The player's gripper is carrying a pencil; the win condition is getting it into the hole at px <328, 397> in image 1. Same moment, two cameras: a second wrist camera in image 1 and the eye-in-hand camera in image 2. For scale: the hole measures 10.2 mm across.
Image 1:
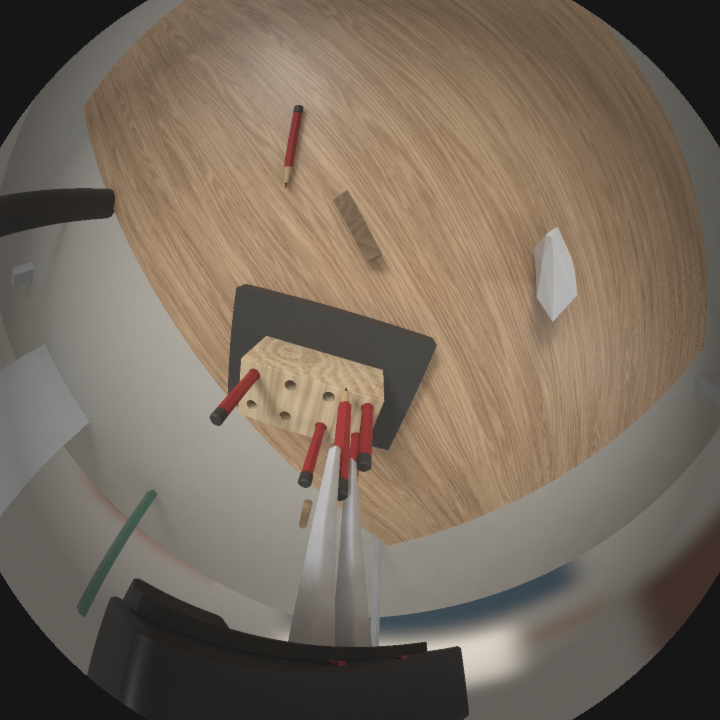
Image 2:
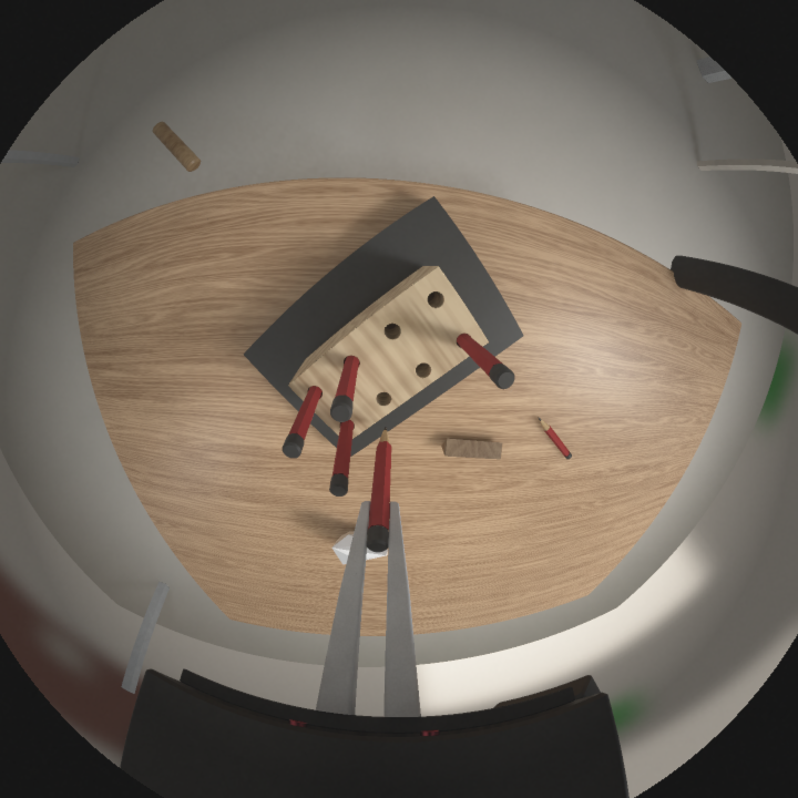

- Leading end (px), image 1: [346, 388]
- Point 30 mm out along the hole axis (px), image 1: [322, 419]
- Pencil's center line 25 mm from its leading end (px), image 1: [344, 408]
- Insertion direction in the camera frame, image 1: [0.06, -0.41, 0.91]
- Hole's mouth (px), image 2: [383, 399]
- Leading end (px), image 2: [385, 427]
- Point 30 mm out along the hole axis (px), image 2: [385, 422]
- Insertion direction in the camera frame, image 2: [-0.08, -0.44, 0.89]
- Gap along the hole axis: 0.0048 m
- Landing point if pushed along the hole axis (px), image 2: [385, 423]
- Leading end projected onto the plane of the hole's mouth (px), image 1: [346, 385]
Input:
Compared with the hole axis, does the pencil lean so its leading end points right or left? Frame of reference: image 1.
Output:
Left
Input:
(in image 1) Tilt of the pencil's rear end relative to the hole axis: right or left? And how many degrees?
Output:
4 degrees right
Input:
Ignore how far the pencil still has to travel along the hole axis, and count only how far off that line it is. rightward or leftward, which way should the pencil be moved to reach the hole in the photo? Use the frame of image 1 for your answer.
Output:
leftward
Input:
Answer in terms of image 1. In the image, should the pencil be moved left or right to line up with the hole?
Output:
Left
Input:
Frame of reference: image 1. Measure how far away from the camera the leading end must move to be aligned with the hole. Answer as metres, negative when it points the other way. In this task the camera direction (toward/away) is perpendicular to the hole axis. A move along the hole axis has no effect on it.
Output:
0.0154
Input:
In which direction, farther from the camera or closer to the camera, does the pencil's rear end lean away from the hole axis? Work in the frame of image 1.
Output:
Farther
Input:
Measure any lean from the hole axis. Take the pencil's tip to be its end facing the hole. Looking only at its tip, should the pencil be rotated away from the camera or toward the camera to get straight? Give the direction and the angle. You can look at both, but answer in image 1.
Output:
Away from the camera, 2°
